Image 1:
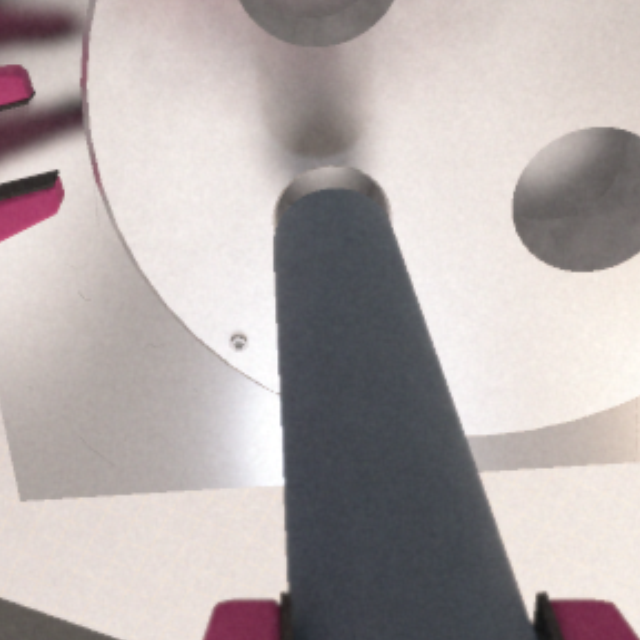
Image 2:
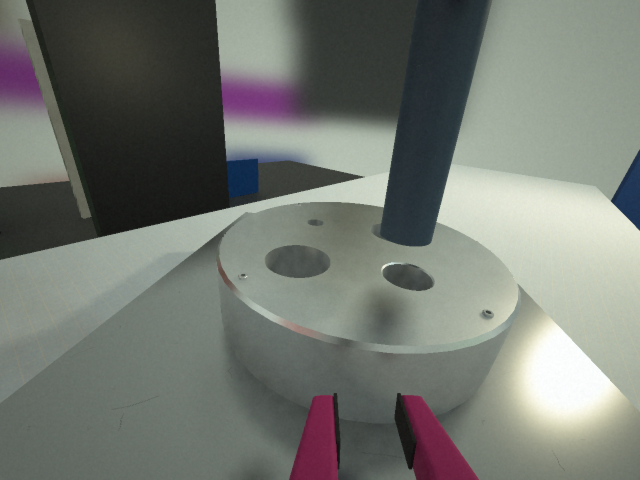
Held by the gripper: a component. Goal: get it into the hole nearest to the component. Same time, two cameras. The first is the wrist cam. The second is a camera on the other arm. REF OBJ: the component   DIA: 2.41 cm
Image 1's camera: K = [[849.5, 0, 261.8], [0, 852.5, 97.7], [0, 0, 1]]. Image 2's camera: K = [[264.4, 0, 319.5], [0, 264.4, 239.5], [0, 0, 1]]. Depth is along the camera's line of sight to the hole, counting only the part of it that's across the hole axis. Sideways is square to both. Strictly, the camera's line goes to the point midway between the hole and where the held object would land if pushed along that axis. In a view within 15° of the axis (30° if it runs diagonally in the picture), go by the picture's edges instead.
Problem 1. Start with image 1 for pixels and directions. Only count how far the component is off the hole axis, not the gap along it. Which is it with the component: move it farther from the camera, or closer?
Move it farther from the camera, 5.9 mm.

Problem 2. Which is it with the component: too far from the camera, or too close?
Too close to the camera, 5.9 mm.

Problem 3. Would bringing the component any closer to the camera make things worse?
Yes
